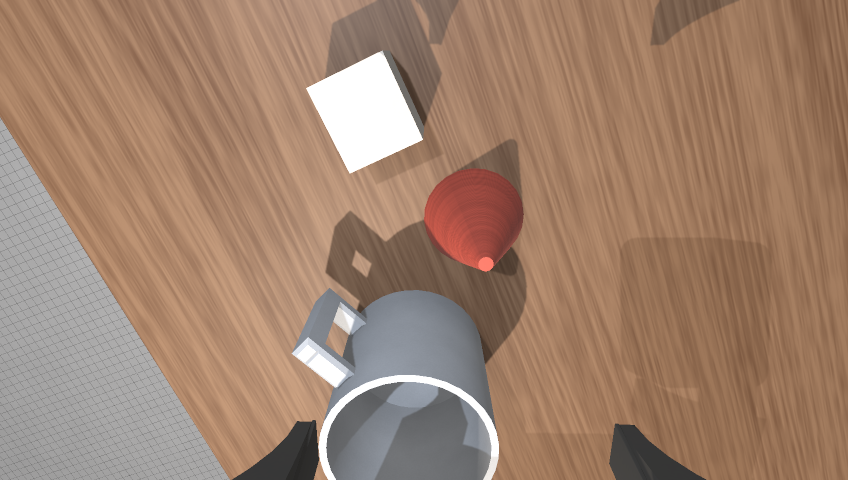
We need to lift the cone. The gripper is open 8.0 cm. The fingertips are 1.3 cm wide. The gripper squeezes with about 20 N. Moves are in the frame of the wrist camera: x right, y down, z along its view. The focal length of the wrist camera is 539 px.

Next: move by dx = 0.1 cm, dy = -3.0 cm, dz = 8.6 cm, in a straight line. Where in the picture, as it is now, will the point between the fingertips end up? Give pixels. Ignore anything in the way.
(451, 297)

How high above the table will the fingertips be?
8.0 cm

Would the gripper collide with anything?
No
